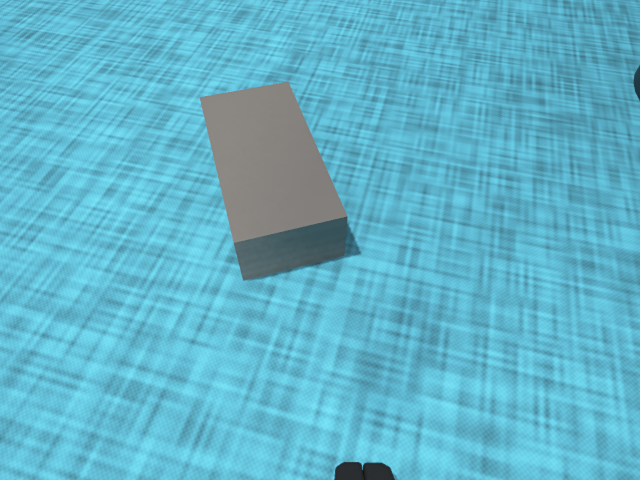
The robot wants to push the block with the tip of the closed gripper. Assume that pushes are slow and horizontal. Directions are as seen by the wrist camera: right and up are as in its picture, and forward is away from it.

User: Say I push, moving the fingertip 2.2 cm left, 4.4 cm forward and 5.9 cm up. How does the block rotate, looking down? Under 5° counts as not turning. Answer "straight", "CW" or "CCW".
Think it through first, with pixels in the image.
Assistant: The push goes from [362, 468] to [284, 228].
In the image, it goes mostly up.
The center of mass is at [267, 171]. Projected to the push's height, it's at [268, 178].
The push's line passes through the center of mass.
Pushing up, through the center of mass, slides it with almost no turn.
Answer: straight
